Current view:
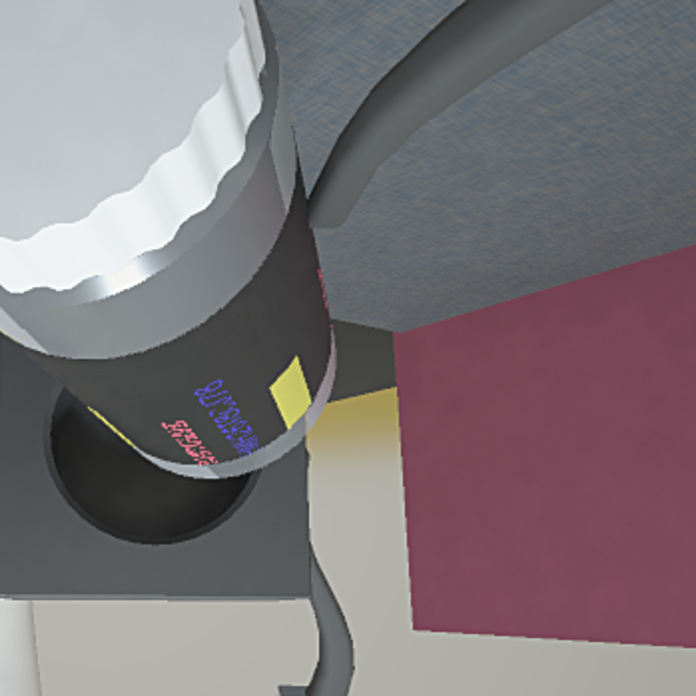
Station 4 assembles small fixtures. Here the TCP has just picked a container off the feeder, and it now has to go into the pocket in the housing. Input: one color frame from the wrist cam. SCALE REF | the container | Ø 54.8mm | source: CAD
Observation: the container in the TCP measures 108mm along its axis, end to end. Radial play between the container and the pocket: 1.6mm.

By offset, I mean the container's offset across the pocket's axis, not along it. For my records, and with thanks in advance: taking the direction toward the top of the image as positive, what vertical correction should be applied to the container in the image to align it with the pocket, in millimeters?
-8.7 mm
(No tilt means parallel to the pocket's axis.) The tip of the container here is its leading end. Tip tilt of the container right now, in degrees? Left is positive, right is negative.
-20°
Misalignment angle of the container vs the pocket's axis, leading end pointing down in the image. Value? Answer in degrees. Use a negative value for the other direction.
+5
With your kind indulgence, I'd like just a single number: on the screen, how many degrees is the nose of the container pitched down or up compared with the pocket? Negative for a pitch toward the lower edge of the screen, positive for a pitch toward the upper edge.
-5°
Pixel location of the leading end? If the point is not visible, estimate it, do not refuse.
(218, 369)
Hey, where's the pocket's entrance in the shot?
(154, 432)
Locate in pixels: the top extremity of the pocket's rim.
(153, 332)
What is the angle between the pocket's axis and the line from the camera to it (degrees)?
13°
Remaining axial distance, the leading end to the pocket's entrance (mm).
Unclear from nearly end-on: roughly 26 to 49 mm. A side view would settle it.
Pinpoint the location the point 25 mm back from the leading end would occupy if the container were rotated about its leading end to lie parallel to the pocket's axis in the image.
(235, 333)
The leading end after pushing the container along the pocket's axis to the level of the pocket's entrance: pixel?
(202, 402)
